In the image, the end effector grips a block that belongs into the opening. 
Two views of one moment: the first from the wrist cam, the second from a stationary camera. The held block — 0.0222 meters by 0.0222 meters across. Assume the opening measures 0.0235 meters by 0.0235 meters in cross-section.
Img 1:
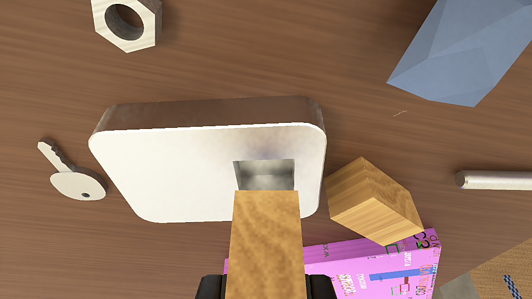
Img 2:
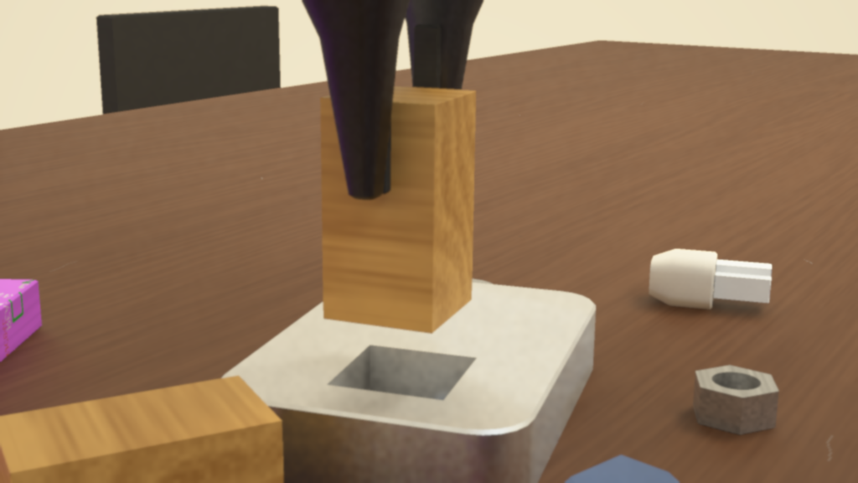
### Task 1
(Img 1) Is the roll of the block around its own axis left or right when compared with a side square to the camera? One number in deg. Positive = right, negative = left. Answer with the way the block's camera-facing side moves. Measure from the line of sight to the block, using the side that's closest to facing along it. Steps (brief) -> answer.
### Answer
Across its tip, its midline runs from (237, 207) to (295, 207)
Square to the camera, that would run from (237, 207) to (295, 207)
So it's rolled about 0°
So: 0
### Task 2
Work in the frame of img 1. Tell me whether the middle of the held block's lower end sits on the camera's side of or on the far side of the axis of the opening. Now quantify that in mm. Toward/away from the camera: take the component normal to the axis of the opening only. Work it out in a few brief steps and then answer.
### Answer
Img 1: tip at (266, 207), opening at (265, 178)
Img 2: tip at (399, 309), opening at (404, 370)
Let g be the gap along the axis, d the offset away from img 1's camera, and s the offset to the right in img 1
s ≈ 0.5 mm
In img 1 it looks 10.7 mm out along the axis: 0.8 g + 0.61 d = 10.7
In img 2 it looks -0.9 mm across the axis (right is positive): -0.93 d - 0.38 s = -0.9
Solving: g = 12.8 mm, d = 0.8 mm
So: far side, 0.8 mm
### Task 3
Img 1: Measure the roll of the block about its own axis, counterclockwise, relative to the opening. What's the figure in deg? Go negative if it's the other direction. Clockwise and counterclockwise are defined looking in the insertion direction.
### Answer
-3
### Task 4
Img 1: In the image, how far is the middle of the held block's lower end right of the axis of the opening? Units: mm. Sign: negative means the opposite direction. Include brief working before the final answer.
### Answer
Tip at (266, 207), opening at (265, 178)
Gap along the axis ≈ 12.9 mm
Pushed straight in, it lands at (266, 180)
Its miss has a component of 1.1 px right
Scale that way ≈ 2.45 px/mm
Offset = 1.1 / 2.45 = 0.4 mm
So: +0.4
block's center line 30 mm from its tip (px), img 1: (266, 290)
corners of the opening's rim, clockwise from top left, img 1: (232, 161), (294, 158), (293, 194), (240, 196)
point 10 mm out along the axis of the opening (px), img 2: (404, 323)
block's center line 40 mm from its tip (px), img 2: (400, 105)
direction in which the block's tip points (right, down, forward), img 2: [-0.01, 0.97, 0.25]
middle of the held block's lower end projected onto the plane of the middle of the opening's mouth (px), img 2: (399, 371)
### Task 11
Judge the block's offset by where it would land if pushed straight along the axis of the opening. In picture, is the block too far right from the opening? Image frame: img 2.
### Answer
No
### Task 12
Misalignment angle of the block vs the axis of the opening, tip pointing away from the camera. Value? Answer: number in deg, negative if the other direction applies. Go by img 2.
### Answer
0
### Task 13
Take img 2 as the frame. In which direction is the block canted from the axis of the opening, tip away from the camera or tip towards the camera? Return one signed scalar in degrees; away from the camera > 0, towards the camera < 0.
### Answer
0
